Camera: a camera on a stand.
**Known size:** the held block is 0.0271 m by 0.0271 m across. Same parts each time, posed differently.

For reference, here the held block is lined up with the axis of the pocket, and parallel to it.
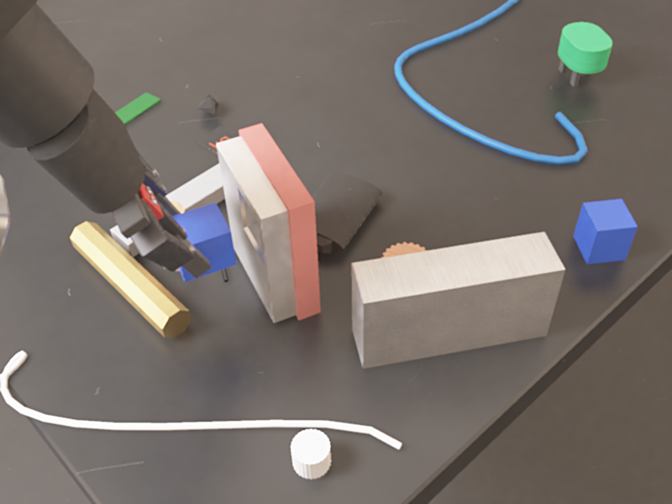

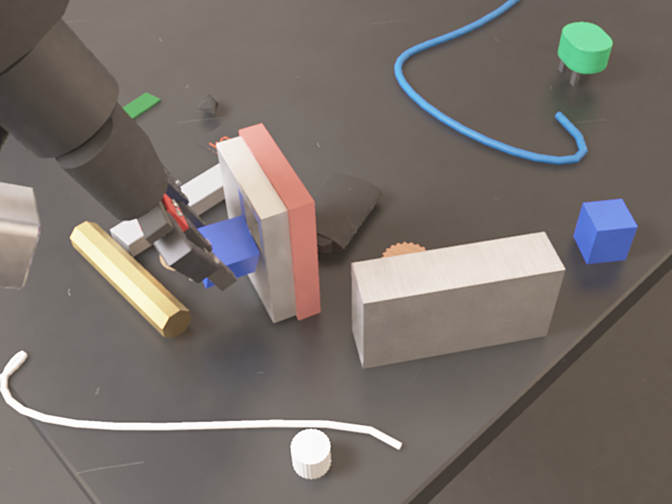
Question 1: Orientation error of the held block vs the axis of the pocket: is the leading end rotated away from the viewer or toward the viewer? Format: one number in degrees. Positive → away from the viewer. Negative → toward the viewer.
3
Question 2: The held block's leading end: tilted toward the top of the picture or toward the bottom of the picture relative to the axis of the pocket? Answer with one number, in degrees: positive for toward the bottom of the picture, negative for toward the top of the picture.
1

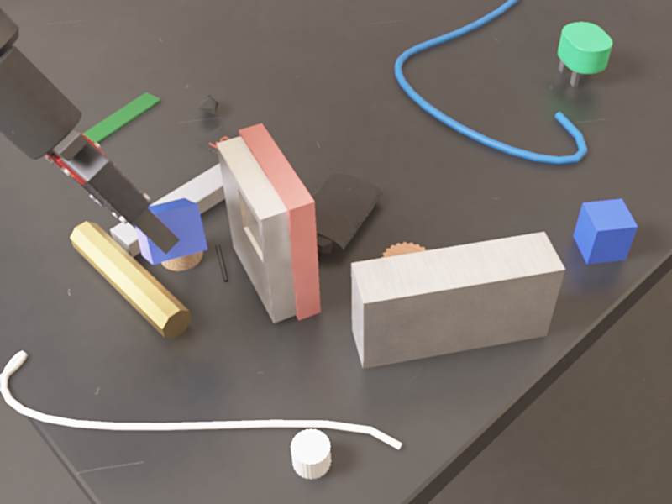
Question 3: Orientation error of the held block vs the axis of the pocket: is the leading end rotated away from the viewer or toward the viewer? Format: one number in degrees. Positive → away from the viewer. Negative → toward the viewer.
6
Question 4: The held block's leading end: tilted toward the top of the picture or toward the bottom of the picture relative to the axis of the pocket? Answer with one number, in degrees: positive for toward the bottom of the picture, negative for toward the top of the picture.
3

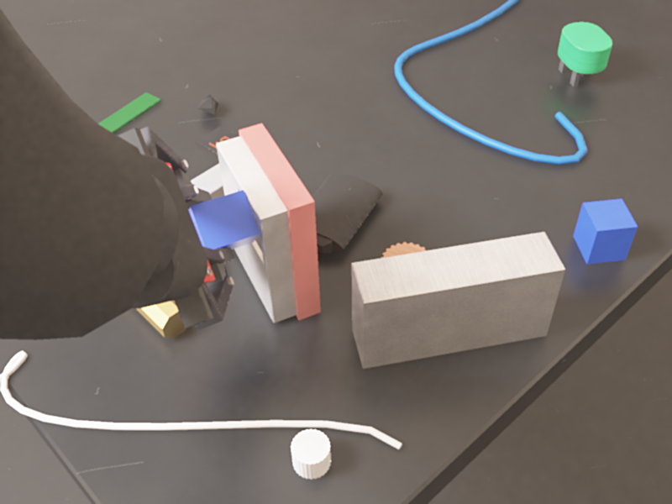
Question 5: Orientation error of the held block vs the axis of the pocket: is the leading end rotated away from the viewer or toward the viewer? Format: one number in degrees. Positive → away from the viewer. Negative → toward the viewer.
0
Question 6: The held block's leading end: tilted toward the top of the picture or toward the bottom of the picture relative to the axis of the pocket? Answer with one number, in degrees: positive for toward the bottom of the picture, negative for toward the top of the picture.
0

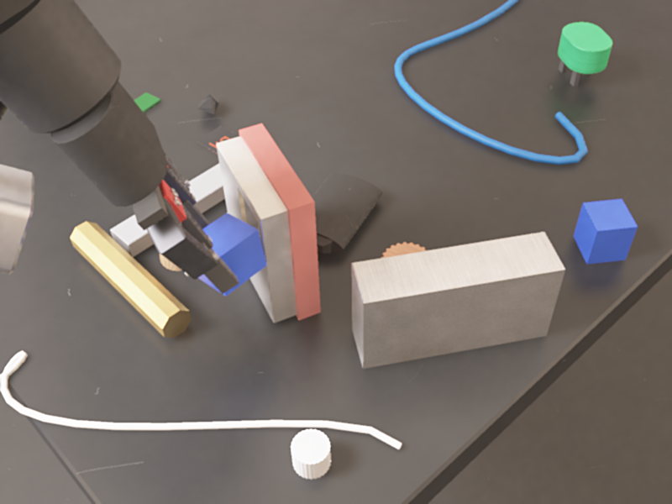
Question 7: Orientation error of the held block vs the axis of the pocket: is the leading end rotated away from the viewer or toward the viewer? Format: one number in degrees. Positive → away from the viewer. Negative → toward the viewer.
15
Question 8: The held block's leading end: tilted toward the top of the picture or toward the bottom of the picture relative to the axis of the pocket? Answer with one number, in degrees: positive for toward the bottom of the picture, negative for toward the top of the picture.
-15

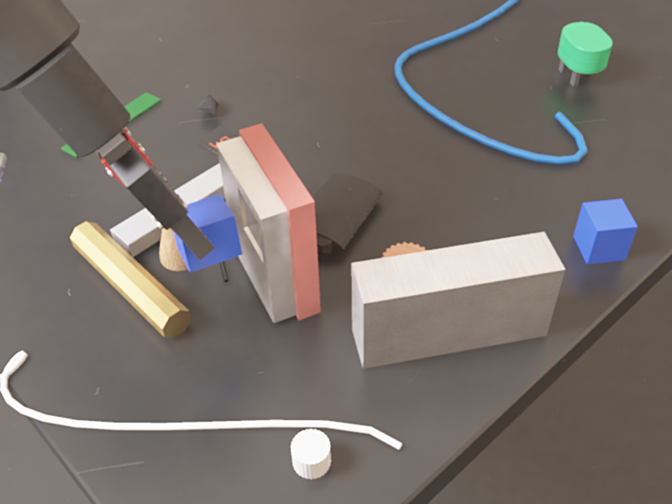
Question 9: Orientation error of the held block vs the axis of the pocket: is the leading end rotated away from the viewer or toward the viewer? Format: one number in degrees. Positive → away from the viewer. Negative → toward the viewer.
0
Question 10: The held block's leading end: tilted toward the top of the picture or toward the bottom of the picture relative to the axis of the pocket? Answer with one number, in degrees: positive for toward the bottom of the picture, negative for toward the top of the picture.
0

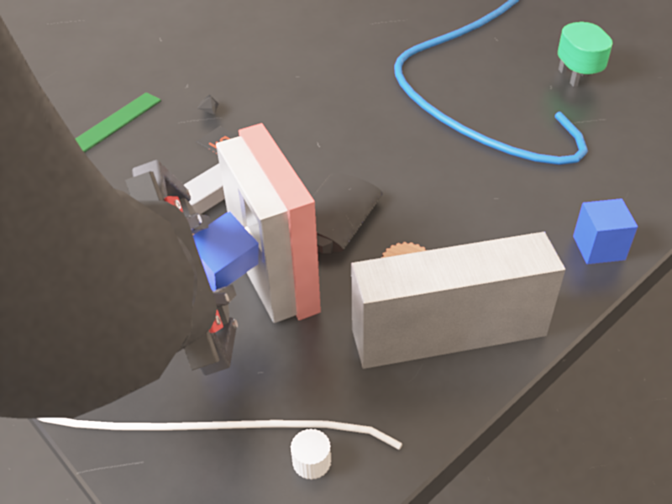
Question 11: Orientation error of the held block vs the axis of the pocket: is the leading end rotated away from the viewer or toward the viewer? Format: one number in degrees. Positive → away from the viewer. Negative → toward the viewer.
8
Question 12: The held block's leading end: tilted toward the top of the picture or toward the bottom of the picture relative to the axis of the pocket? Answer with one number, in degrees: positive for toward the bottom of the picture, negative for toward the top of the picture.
-15

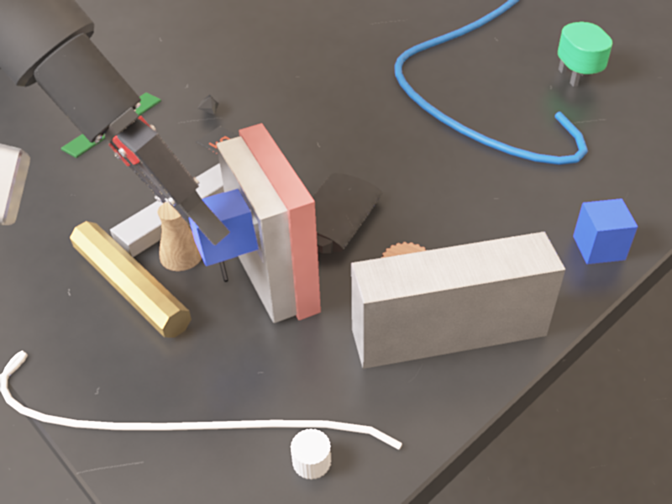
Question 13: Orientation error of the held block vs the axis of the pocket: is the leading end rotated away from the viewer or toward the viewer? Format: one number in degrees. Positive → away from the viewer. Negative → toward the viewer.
-3
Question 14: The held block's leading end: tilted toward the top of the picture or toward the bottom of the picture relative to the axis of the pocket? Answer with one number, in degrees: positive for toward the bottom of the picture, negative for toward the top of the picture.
1
